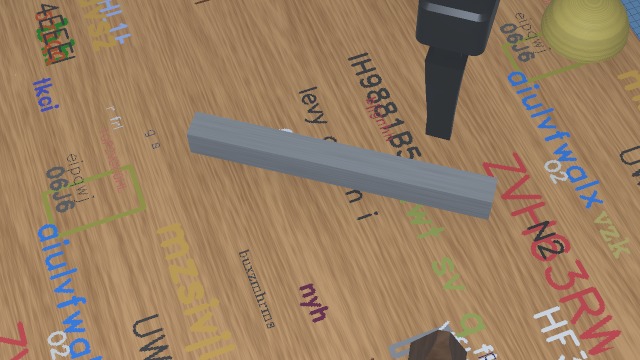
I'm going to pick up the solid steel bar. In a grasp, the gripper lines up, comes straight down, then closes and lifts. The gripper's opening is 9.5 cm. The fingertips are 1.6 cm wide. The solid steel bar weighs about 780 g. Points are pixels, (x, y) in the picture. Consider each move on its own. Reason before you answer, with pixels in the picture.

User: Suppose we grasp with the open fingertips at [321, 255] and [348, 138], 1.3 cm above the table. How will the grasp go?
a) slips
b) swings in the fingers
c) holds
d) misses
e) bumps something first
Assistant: Way in: clear.
The fingers overlap it by 1.0 cm from their tips.
Width at the pads: 1.9 cm
Once gripped, the pads press on it head-on.
Weight: about 780 g
Center of mass: [339, 164], 0.2 cm horizontally from the middle of where it's gripped
The pads can hold that.
Answer: c

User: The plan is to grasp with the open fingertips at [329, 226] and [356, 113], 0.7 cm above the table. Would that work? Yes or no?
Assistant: Way in: clear.
The fingers overlap it by 1.6 cm from their tips.
Width at the pads: 2.0 cm
Once gripped, the pads press on it head-on.
Weight: about 780 g
Center of mass: [339, 164], 0.3 cm horizontally from the middle of where it's gripped
The pads can hold that.
Answer: Yes

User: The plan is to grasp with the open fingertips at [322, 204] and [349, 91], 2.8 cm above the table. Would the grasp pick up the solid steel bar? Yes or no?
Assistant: Way in: clear.
Between the pads: nothing. They close 0.4 cm short of it.
Answer: No

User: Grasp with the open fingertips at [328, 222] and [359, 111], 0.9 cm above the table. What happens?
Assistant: Way in: clear.
The fingers overlap it by 1.4 cm from their tips.
Width at the pads: 1.9 cm
Once gripped, the pads press on it head-on.
Weight: about 780 g
Center of mass: [339, 164], 0.3 cm horizontally from the middle of where it's gripped
The pads can hold that.
Answer: It's held firmly, and lifts cleanly.

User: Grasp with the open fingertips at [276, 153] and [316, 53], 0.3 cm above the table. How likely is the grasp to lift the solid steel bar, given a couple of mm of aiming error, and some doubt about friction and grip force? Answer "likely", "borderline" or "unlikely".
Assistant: Way in: a finger hits the solid steel bar at [283, 146].
Answer: unlikely

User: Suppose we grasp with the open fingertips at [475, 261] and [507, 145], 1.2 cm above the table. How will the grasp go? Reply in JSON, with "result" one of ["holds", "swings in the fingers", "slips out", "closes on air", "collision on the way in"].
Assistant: Way in: clear.
The fingers overlap it by 1.1 cm from their tips.
Width at the pads: 1.9 cm
Once gripped, the pads press on it head-on.
Weight: about 780 g
Center of mass: [339, 164], 10.5 cm horizontally from the middle of where it's gripped
That's more twist than the pads can resist.
Answer: {"result": "swings in the fingers"}
